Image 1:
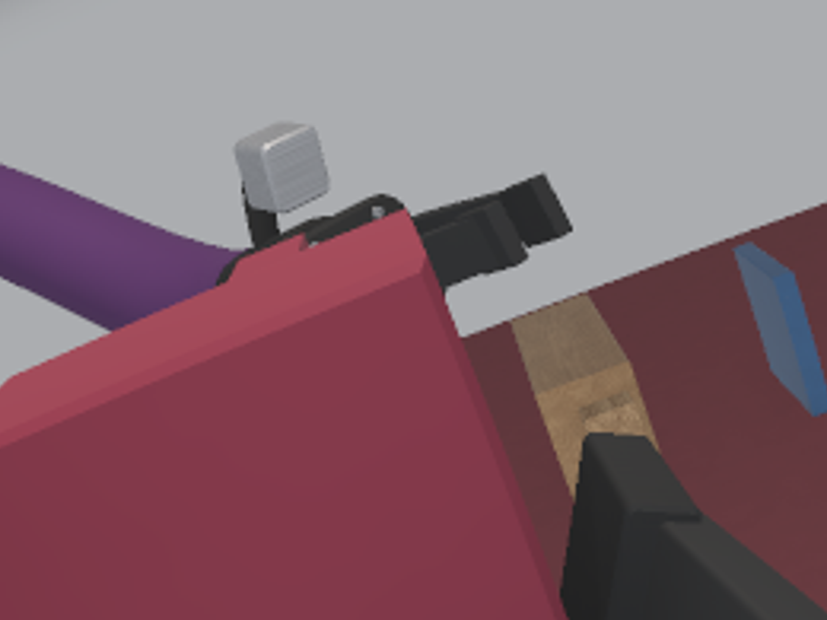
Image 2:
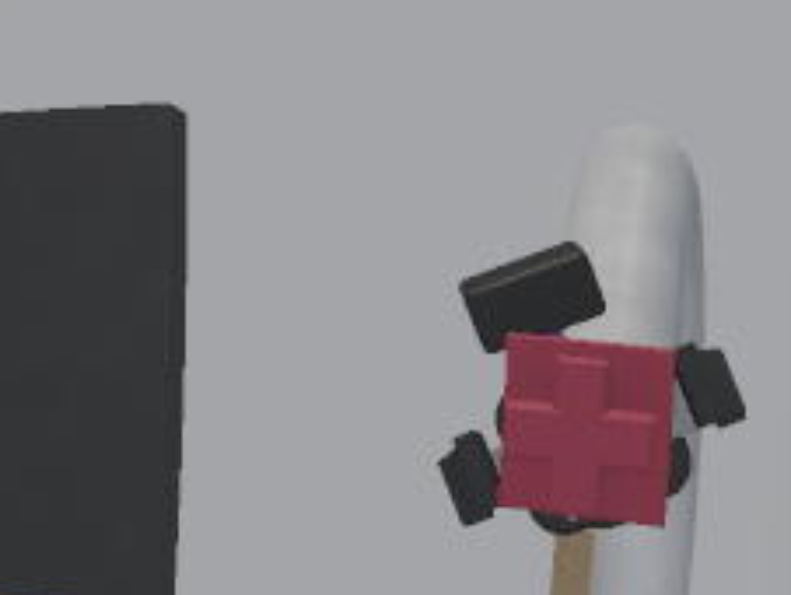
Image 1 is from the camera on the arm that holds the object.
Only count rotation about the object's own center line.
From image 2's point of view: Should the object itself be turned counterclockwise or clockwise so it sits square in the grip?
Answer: Counterclockwise
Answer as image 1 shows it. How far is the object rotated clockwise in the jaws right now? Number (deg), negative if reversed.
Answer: -26.5
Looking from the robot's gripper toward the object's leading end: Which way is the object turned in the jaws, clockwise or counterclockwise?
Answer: Counterclockwise
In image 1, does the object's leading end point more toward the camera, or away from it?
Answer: Away
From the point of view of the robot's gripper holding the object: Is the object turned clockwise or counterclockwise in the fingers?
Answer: Counterclockwise
